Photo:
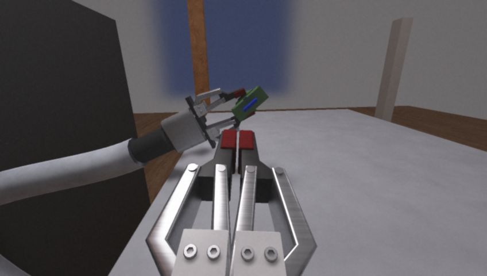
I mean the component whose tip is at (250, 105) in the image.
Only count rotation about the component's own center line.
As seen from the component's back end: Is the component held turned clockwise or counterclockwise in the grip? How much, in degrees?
Clockwise, 17°
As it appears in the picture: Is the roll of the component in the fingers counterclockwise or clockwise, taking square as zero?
Counterclockwise
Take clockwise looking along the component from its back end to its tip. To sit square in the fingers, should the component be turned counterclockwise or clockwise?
Counterclockwise
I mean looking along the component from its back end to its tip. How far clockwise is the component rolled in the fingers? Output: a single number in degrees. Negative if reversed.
17
